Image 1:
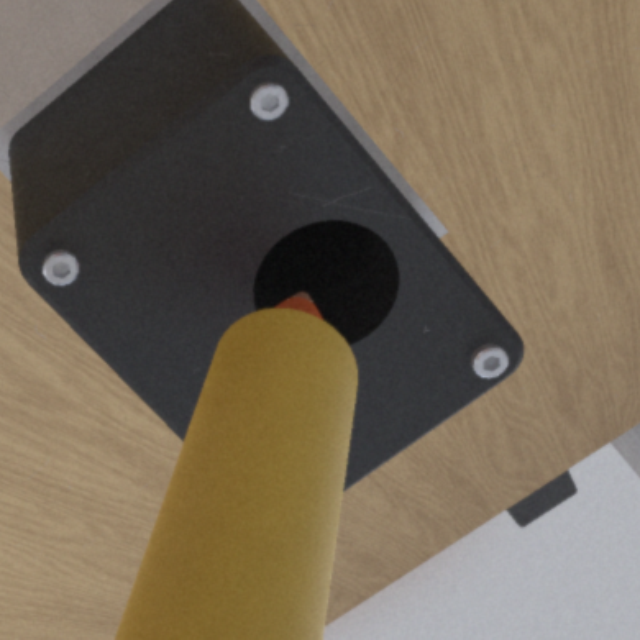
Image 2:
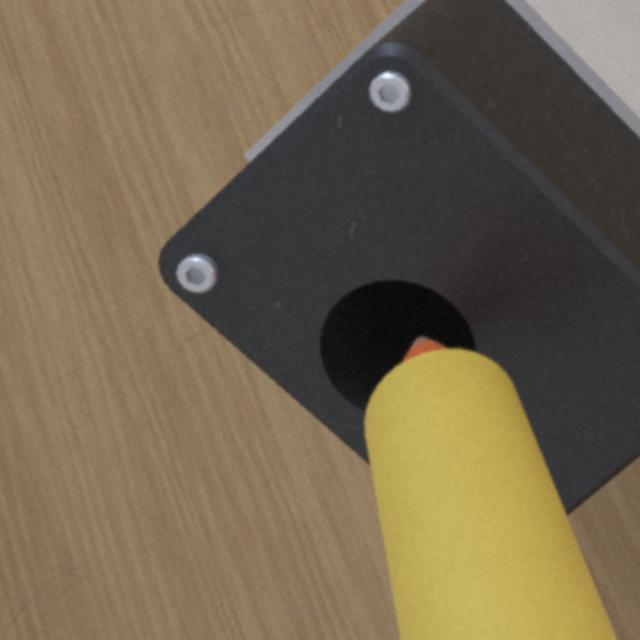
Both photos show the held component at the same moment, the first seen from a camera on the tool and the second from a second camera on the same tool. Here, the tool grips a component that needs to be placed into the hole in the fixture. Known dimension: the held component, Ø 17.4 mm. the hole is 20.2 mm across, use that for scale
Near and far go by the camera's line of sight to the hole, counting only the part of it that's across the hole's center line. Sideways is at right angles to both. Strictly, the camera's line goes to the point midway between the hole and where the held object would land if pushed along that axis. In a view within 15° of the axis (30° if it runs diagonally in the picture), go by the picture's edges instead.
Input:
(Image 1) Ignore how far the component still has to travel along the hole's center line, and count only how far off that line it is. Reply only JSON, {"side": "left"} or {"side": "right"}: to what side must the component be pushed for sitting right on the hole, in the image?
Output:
{"side": "right"}
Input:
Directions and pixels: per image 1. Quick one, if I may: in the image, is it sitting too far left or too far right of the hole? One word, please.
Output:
left
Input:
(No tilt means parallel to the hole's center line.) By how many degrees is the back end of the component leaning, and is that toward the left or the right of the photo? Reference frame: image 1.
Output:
16.8°, toward the left.
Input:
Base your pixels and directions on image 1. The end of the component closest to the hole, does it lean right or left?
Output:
It leans right.
